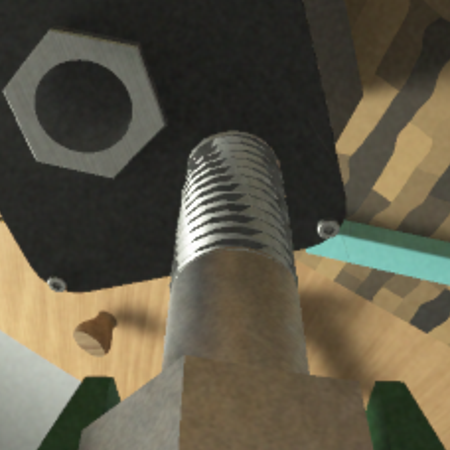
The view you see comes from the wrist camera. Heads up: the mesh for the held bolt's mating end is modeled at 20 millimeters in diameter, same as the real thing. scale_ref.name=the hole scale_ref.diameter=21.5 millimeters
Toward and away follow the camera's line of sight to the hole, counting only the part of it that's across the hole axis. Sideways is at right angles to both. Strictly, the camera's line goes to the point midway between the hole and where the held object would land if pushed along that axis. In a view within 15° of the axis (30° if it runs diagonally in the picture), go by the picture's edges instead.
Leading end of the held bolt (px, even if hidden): [233, 171]
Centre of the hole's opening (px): [82, 107]
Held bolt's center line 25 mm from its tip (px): [233, 241]
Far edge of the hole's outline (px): [72, 150]
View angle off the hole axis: 28.9°
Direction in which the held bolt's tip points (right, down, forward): [-0.04, -0.56, 0.83]
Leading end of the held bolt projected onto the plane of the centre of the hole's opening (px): [233, 160]

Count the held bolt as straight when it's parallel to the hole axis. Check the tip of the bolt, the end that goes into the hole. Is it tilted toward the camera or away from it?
Away from it

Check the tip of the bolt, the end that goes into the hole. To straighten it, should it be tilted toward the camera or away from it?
Toward the camera

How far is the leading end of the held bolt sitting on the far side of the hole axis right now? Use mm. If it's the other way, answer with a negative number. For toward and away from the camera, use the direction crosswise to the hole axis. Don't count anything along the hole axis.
+1.6

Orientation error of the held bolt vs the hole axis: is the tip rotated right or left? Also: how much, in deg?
1.2° left
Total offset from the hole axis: 34.0 mm
